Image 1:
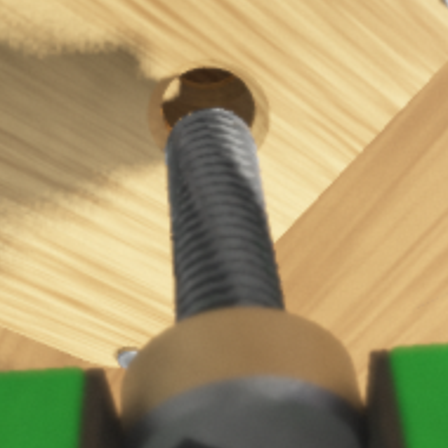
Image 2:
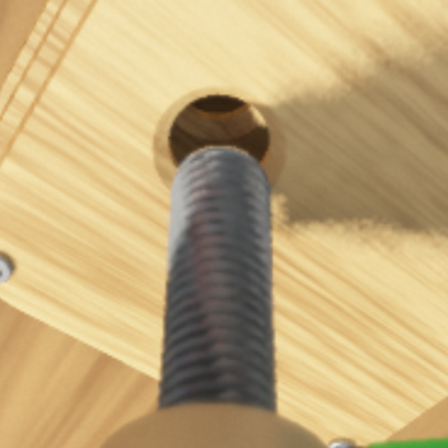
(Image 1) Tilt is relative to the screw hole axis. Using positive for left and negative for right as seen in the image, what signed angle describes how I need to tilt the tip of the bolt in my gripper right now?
-1.7°

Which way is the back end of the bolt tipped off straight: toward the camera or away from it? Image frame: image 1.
The back end is tipped toward the camera.

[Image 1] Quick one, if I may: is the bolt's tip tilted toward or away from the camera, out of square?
Away

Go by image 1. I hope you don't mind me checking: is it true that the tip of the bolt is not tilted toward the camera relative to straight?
Yes
